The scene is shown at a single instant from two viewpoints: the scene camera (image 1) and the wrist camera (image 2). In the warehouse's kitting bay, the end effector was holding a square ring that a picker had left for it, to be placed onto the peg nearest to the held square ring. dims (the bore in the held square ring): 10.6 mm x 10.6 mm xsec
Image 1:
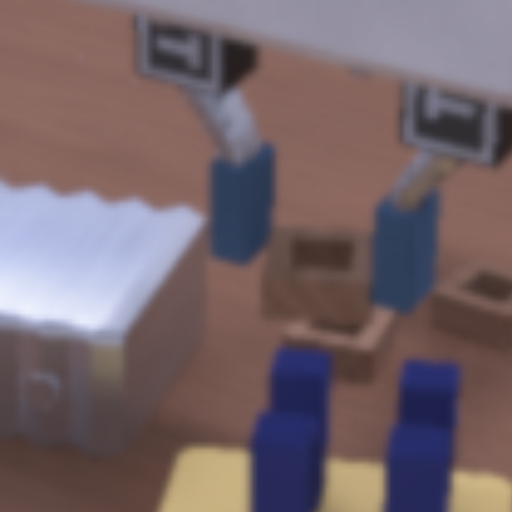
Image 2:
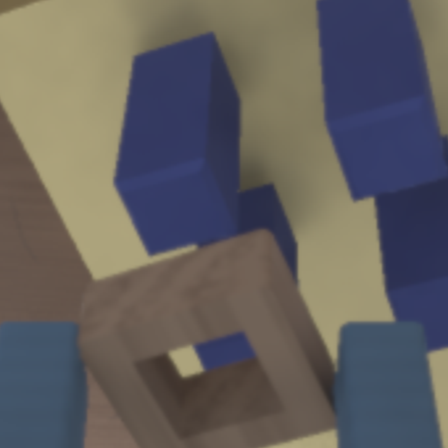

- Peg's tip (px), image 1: [301, 360]
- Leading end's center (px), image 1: [319, 296]
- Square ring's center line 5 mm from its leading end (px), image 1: [320, 271]
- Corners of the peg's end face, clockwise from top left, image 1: [280, 347], [327, 351], [321, 374], [274, 370]
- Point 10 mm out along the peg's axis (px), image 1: [303, 310]
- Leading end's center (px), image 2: [212, 325]
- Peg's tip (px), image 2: [175, 213]
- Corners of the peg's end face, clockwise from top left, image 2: [123, 192], [199, 171], [226, 234], [153, 253]
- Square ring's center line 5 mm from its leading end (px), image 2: [210, 361]
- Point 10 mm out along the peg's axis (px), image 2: [170, 274]
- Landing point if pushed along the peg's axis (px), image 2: [216, 232]
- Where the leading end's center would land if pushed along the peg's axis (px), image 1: [316, 372]
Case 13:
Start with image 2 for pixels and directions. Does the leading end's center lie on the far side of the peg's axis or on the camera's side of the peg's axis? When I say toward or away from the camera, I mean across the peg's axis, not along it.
Far side
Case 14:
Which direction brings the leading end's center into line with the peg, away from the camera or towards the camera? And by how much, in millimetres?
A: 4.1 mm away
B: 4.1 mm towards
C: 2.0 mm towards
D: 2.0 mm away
C
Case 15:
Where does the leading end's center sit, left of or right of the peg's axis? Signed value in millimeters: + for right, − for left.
4.3
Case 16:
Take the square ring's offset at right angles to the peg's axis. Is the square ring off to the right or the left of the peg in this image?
The right
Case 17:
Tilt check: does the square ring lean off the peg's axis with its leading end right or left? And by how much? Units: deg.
Left, 0.6°
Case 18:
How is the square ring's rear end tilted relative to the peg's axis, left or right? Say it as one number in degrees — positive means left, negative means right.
-0.6
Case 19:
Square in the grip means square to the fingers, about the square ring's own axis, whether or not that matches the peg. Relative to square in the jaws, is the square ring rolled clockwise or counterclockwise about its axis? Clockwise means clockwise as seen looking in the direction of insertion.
Counterclockwise
